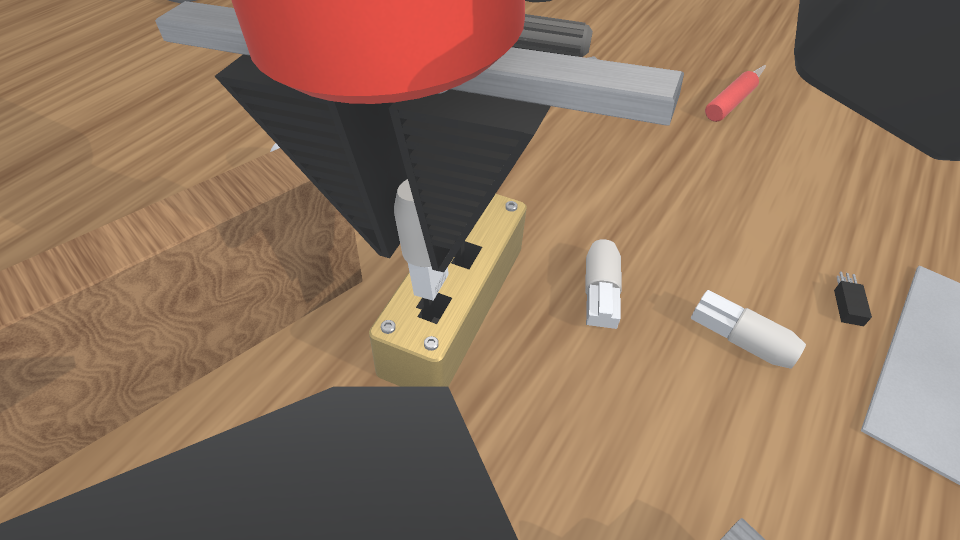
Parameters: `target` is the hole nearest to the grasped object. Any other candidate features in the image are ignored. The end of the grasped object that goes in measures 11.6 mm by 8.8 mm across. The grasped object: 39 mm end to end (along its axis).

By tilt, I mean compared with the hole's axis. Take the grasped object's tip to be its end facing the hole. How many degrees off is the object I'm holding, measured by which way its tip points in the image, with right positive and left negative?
5°
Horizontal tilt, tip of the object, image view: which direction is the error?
Right
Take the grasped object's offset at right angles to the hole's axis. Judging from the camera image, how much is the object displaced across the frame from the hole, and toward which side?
1 mm toward the left
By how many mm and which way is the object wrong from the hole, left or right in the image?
1 mm left
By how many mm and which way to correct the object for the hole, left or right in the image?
1 mm right
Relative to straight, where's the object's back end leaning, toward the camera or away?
It's leaning away from the camera.
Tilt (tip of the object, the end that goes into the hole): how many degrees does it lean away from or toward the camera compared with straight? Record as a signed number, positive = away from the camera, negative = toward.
-3°
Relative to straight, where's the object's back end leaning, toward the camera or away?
It's leaning away from the camera.
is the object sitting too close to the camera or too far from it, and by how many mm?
too close to the camera, 4 mm
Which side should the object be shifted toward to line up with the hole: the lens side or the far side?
the far side
